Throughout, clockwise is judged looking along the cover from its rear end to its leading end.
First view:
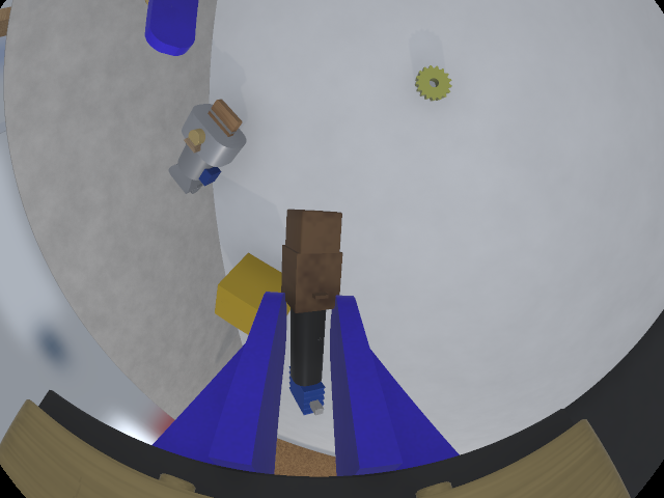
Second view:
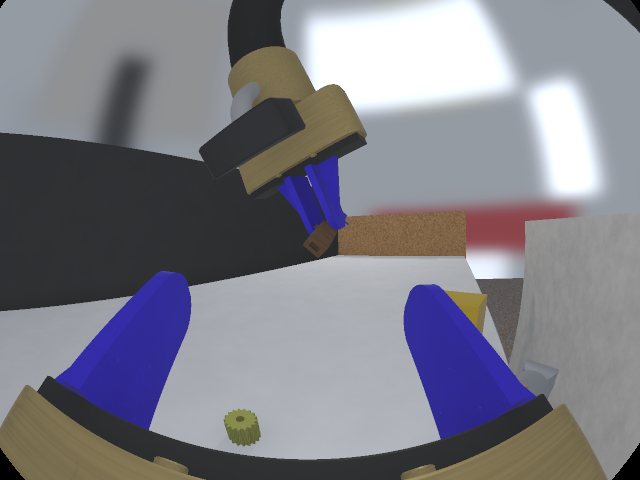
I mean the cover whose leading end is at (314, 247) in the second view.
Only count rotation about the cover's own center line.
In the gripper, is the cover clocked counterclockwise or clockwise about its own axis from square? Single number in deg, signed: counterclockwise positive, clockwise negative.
-22.3
